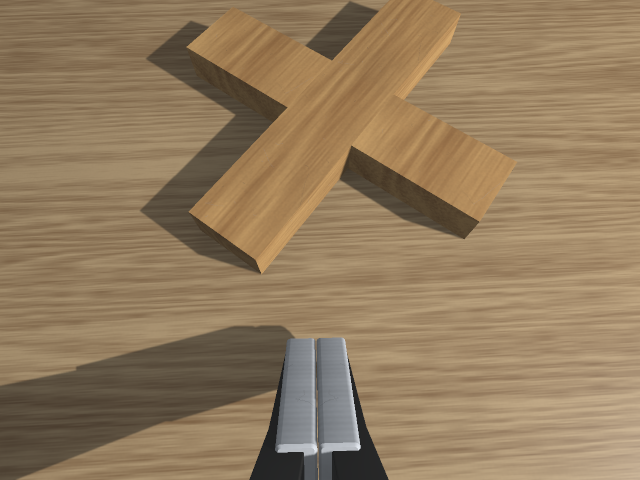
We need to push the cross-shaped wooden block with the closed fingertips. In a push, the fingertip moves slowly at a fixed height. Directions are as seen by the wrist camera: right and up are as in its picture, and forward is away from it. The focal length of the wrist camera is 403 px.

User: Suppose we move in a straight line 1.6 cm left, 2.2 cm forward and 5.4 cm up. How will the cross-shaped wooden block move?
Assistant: It slides, and turns clockwise by about 20° (seen from above).

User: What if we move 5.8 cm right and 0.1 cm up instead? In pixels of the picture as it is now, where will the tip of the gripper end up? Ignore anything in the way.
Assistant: (532, 354)
